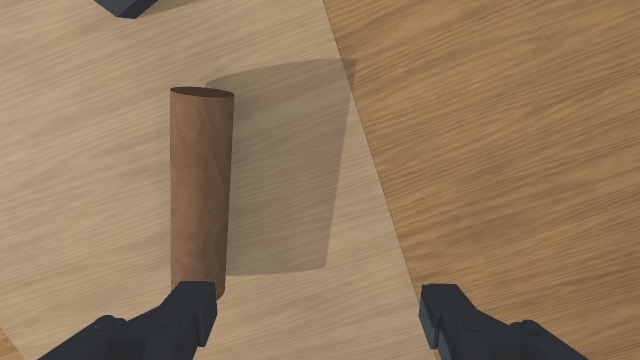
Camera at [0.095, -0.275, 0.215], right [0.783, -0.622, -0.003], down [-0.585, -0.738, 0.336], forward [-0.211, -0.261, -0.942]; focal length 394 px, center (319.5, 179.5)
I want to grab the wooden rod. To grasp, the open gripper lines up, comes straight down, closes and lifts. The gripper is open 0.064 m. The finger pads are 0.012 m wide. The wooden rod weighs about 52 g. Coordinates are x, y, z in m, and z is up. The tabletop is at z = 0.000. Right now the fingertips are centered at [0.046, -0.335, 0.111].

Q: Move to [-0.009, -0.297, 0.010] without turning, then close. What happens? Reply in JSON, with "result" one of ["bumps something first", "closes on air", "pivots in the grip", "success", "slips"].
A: {"result": "success"}

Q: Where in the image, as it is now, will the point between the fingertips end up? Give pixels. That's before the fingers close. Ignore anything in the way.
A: [200, 194]

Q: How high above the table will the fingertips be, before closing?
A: 0.010 m
